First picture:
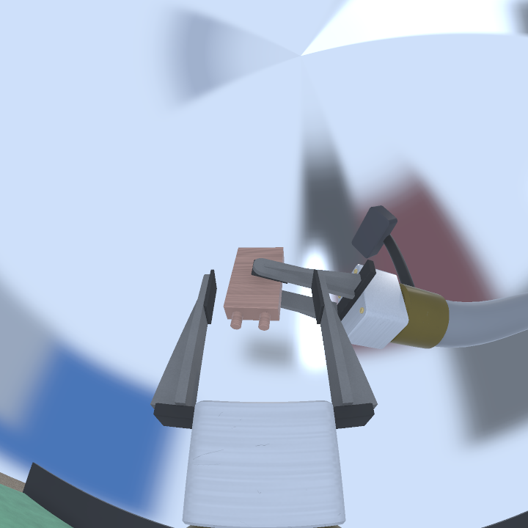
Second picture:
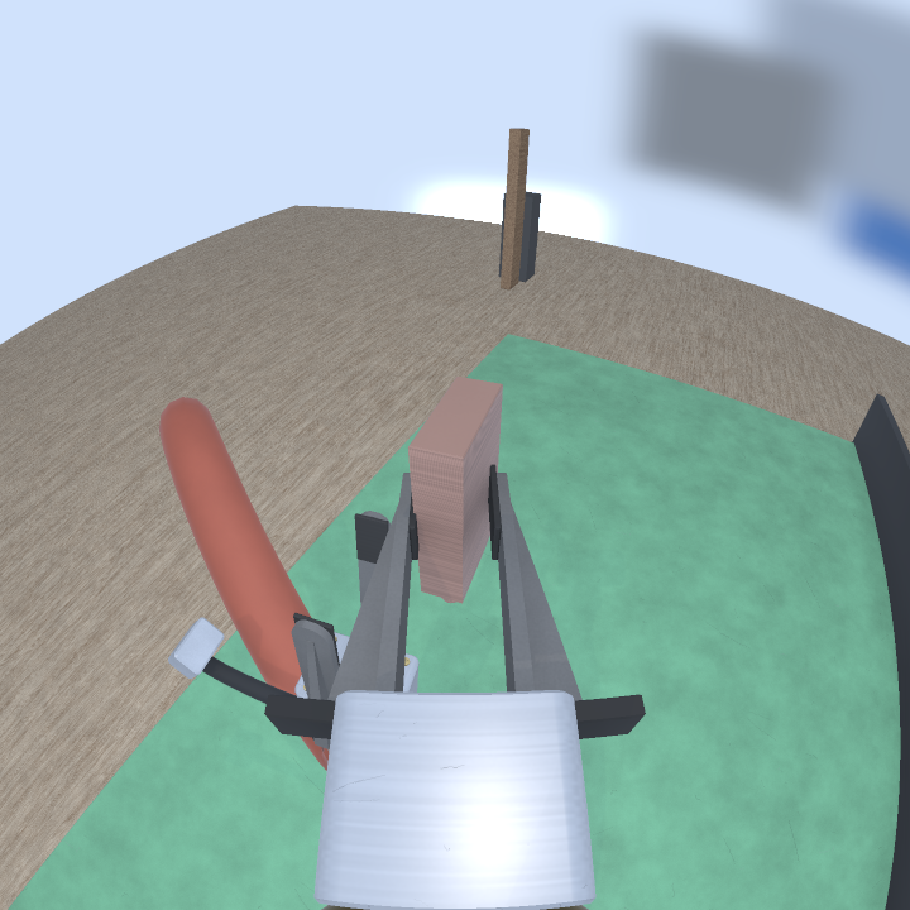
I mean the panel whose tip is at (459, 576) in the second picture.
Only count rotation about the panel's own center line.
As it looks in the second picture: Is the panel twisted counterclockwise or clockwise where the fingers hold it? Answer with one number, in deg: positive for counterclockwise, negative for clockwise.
-19

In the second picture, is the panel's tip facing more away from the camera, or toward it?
Away
